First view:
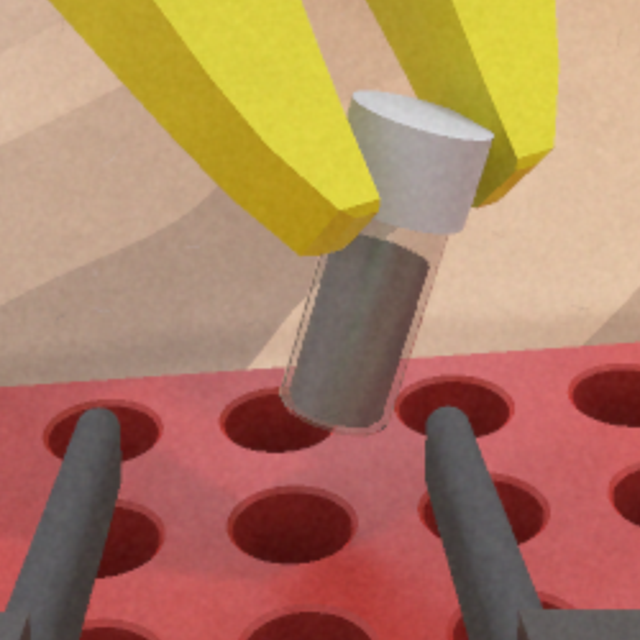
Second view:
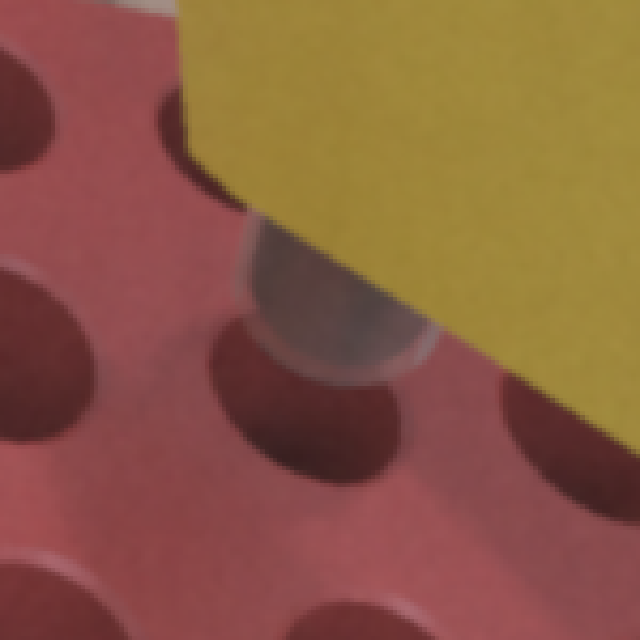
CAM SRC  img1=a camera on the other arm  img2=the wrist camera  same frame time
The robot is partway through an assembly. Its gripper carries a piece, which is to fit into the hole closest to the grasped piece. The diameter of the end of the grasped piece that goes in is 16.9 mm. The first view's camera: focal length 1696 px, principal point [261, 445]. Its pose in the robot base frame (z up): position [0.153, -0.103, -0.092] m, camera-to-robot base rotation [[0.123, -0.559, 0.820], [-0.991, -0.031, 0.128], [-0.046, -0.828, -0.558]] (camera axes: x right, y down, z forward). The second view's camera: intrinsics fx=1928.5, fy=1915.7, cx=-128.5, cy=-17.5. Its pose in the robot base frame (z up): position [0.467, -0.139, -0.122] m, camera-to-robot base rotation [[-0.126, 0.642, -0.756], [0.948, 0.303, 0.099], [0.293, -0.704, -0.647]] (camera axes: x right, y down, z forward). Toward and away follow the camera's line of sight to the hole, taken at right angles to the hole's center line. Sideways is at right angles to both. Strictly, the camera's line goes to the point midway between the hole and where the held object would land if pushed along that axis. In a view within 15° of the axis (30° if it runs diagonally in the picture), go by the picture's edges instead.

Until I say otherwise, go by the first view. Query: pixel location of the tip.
[332, 412]

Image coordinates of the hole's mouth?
[292, 523]

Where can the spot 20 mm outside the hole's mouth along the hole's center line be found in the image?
[287, 412]

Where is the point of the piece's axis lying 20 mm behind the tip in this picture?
[370, 288]

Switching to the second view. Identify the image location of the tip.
[336, 295]

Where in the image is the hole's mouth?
[310, 388]

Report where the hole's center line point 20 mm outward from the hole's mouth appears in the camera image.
[418, 249]

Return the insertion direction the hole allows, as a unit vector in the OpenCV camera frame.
[-0.29, 0.70, 0.65]

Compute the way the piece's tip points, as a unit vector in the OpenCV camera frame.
[0.01, 0.61, 0.79]

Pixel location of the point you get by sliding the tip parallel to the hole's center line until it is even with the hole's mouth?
[247, 413]

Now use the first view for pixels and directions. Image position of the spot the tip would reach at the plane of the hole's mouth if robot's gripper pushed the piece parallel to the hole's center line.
[335, 505]

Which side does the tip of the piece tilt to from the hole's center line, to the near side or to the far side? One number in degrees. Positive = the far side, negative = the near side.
-10

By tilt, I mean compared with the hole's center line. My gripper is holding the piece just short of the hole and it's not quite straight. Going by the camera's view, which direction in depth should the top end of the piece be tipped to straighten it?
Toward the camera

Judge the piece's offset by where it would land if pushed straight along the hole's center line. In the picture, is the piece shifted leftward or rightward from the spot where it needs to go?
It's shifted rightward.

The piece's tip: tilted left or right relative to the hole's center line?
Left

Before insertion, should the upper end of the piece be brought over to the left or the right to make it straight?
left

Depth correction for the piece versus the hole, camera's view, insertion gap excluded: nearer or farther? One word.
nearer
